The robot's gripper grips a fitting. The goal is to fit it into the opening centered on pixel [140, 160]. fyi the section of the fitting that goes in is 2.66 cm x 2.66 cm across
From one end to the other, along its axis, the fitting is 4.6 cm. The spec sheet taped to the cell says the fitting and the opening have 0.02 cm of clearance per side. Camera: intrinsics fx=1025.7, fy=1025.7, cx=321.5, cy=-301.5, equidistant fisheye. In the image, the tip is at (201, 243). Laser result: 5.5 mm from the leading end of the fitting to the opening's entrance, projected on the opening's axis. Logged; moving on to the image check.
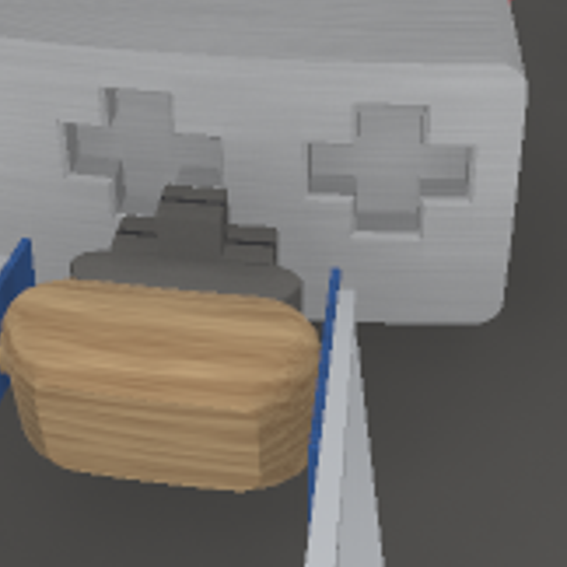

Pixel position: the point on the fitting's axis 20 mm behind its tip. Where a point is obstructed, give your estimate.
(180, 320)

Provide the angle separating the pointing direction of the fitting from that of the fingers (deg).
7

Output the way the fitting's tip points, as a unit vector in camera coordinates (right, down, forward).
[0.07, -0.16, 0.98]

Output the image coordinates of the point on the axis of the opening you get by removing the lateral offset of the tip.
(133, 178)

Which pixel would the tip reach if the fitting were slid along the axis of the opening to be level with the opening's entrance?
(207, 224)

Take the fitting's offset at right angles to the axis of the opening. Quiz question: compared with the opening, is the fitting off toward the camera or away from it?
Away from it

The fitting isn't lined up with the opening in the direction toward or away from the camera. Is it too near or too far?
Too far

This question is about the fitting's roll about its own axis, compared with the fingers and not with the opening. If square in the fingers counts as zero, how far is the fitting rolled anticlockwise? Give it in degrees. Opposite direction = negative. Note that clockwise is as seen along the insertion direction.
0

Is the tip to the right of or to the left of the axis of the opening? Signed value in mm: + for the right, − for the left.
+14.5

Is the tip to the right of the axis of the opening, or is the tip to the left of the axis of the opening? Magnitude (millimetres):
14.5 mm right

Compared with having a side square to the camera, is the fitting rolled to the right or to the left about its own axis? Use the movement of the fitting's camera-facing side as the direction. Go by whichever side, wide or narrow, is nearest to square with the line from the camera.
Left

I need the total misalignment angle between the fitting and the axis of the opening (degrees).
0

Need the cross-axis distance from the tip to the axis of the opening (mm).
17.1
